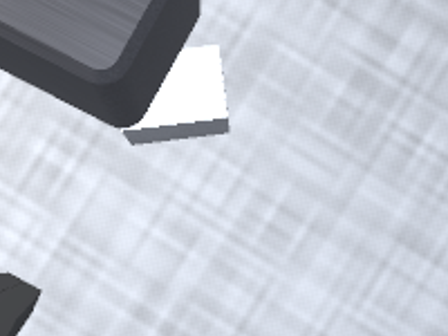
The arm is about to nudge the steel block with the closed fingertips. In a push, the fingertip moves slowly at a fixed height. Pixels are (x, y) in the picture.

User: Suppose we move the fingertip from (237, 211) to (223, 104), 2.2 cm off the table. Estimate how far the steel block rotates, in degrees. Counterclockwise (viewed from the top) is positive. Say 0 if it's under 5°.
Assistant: 24
